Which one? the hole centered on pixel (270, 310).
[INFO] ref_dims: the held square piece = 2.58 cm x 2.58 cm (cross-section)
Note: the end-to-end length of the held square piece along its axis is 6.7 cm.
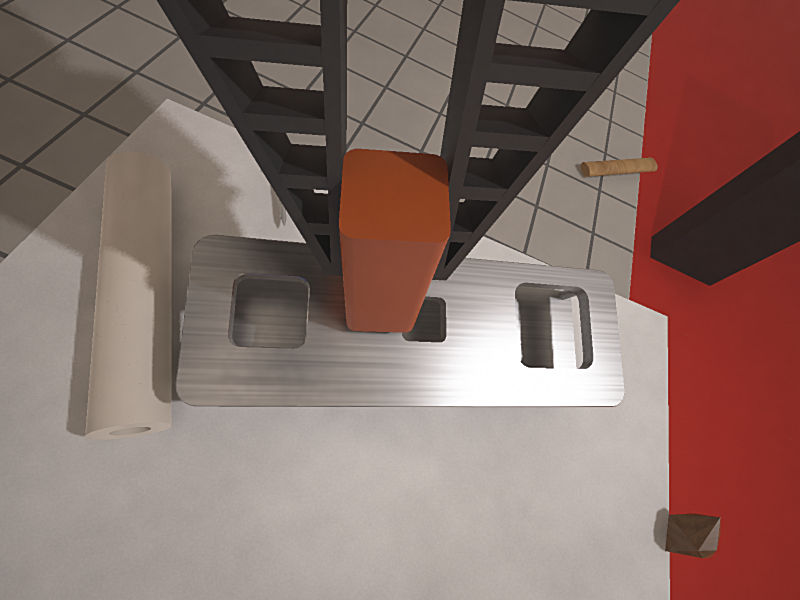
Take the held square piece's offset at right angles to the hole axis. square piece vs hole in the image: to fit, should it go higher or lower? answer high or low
low
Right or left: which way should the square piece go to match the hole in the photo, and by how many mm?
Left, 41 mm
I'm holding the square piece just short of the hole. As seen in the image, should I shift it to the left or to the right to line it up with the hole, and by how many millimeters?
To the left, 41 mm
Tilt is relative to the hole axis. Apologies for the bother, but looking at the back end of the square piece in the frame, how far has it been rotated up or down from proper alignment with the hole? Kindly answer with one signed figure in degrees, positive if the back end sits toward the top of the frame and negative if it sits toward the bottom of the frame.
+11°
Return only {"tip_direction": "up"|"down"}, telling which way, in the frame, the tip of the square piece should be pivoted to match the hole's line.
{"tip_direction": "up"}
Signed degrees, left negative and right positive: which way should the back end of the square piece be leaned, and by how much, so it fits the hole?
+8°
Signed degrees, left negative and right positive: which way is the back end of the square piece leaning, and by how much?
-8°
